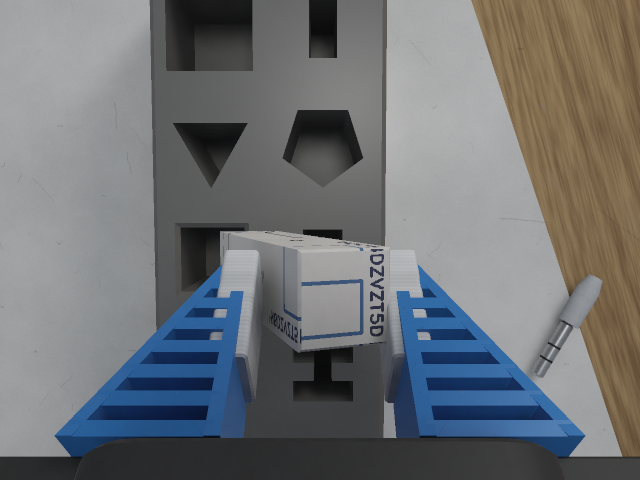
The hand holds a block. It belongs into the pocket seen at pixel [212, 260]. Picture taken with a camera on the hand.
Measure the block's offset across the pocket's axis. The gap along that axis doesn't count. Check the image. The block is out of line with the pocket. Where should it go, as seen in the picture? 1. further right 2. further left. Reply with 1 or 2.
2
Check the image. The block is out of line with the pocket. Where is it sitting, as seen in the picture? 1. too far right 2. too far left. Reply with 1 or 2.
1
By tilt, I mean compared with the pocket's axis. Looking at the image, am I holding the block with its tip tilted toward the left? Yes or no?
Yes
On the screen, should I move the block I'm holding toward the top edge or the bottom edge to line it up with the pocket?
bottom
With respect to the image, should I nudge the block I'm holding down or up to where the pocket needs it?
down
